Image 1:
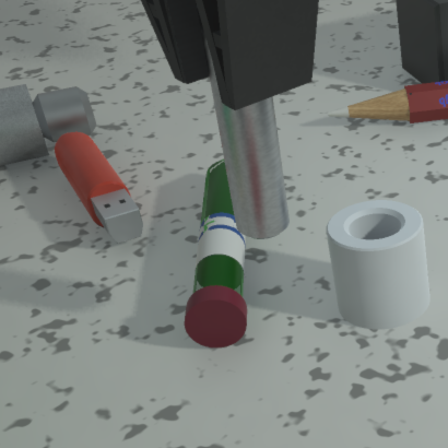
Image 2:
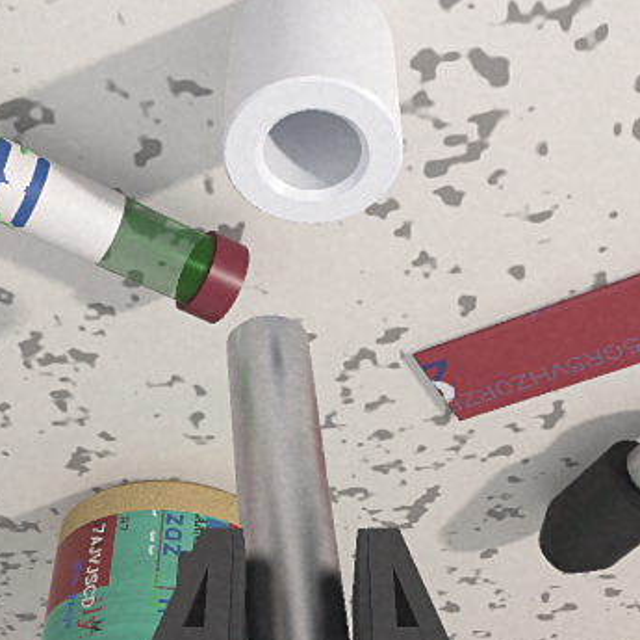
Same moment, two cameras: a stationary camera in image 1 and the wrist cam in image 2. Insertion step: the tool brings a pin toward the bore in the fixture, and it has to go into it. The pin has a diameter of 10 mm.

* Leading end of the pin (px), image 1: (263, 226)
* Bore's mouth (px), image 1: (374, 223)
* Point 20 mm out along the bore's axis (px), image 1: (363, 135)
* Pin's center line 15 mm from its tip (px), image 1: (253, 160)
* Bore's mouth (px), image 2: (312, 156)
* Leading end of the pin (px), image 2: (266, 337)
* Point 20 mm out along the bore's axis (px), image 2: (313, 285)
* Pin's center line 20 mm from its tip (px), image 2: (281, 473)
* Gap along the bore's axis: 6.8 mm
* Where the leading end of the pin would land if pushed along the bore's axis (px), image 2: (267, 297)
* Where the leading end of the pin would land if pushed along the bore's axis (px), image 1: (269, 256)
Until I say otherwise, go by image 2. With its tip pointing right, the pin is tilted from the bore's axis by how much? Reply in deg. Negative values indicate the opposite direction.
-6
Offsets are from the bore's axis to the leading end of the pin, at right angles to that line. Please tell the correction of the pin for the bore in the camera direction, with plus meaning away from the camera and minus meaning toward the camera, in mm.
-22.0 mm
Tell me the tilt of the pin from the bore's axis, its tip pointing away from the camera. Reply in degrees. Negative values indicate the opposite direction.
-1
